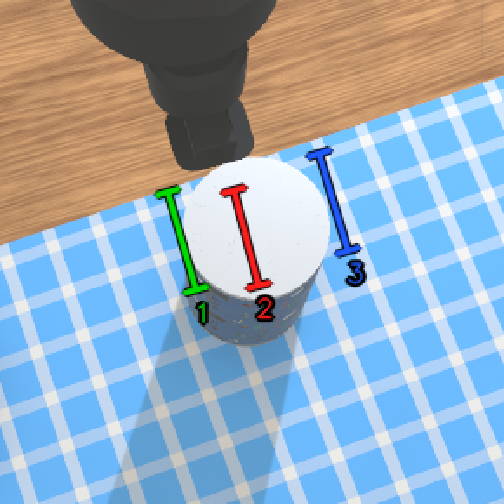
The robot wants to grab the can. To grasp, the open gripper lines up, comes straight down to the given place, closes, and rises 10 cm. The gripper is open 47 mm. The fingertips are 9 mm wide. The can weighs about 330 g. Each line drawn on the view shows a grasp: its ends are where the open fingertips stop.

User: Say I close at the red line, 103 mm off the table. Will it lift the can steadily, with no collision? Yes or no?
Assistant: No
